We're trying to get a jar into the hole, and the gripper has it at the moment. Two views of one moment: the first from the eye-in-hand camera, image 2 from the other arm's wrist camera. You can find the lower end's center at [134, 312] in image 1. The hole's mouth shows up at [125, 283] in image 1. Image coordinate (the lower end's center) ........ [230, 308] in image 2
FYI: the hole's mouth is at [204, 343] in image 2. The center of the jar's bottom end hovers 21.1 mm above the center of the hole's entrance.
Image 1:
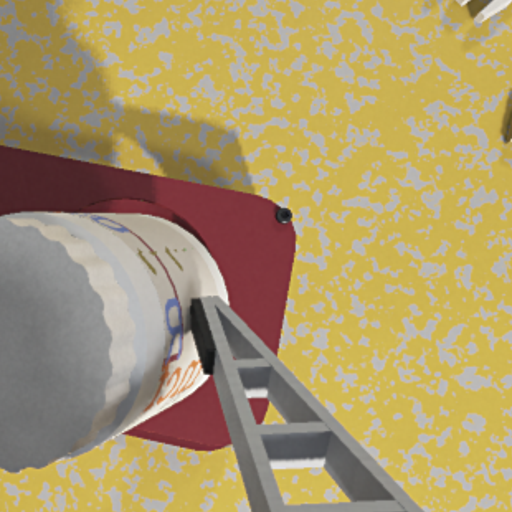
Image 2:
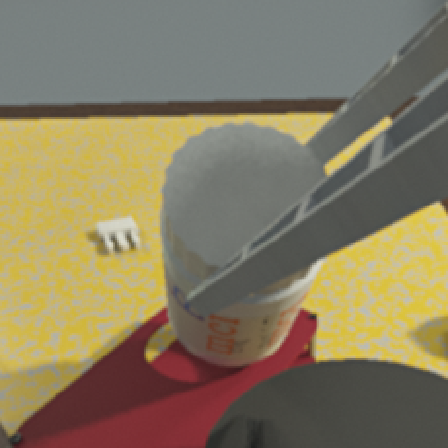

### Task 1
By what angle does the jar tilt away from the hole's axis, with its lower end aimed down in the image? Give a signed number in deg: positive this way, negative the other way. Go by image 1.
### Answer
-17
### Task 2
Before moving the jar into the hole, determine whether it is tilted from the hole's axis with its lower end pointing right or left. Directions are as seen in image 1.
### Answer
Right
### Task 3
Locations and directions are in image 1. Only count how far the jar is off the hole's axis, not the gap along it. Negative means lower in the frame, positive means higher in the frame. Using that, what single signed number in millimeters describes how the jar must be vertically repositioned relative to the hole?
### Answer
+14.4 mm
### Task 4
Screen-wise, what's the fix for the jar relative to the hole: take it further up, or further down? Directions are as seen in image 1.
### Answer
Take it further up on the screen.
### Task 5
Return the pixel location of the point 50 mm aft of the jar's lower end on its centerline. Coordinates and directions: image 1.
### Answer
[53, 333]
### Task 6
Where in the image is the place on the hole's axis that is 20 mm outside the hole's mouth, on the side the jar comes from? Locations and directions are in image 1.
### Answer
[130, 265]
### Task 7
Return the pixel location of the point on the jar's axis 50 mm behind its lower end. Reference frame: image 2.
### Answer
[242, 246]
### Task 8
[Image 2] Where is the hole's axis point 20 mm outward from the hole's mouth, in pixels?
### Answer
[199, 307]
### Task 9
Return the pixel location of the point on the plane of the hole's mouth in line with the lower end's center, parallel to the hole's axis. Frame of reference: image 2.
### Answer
[232, 346]
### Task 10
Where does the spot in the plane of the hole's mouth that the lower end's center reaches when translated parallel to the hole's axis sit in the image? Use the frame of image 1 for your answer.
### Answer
[128, 328]
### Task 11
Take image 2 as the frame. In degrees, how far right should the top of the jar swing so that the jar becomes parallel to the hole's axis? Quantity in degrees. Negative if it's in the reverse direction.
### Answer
-5
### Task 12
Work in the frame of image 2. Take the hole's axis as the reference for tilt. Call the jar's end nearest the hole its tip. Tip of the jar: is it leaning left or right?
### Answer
Left.
